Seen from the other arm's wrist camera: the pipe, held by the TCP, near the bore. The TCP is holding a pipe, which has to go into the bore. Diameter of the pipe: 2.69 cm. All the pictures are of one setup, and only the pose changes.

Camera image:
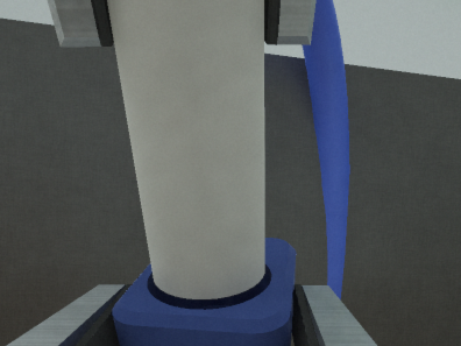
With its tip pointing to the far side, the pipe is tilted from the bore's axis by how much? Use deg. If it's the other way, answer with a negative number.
0
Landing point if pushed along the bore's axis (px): (210, 275)

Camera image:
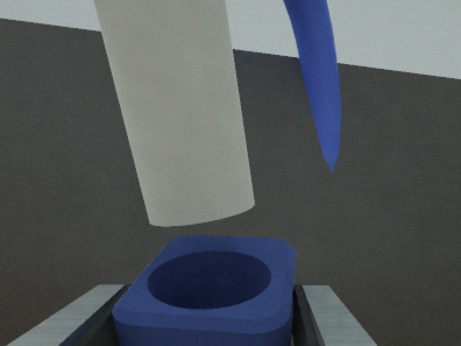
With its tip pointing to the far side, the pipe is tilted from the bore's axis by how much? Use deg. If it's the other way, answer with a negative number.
-8
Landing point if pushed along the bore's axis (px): (206, 256)

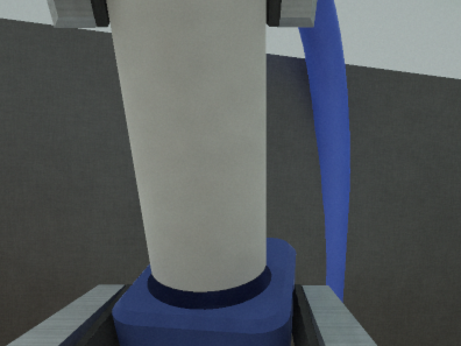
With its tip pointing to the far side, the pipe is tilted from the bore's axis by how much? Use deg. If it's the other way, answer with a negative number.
0
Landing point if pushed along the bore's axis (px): (210, 278)

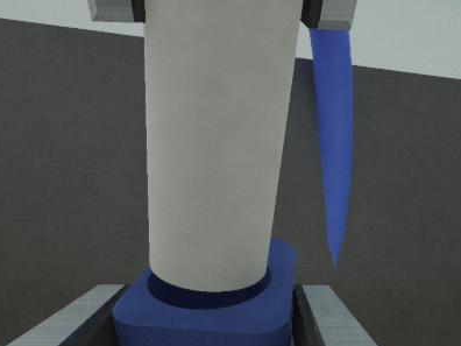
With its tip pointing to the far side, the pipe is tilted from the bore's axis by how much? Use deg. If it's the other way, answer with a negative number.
0
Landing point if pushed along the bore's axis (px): (210, 279)

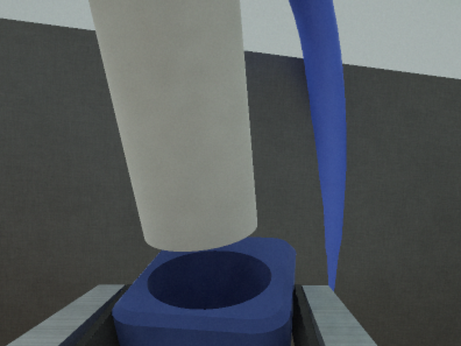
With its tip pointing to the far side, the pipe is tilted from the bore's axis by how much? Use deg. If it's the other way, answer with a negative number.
-1
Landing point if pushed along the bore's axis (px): (205, 269)

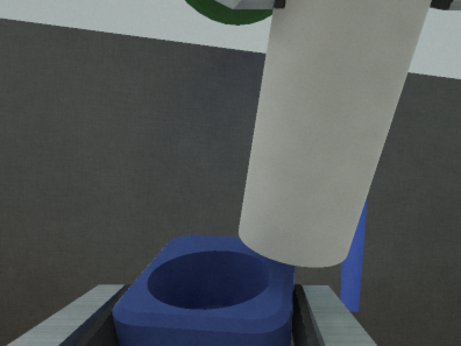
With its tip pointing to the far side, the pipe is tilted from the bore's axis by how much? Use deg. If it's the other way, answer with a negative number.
2
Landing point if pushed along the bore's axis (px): (292, 267)

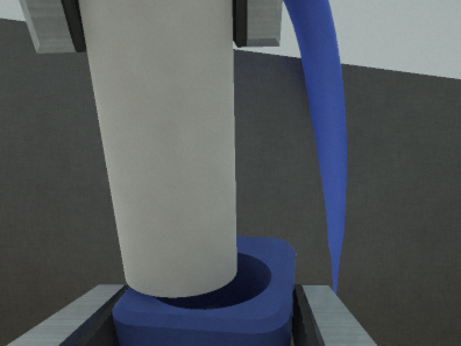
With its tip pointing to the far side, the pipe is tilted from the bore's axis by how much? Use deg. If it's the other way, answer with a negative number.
-2
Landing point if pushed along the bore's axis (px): (182, 274)

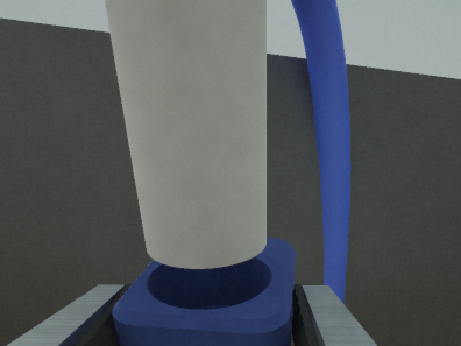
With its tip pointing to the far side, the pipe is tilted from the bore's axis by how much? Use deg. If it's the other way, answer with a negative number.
0
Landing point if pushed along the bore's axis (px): (210, 280)
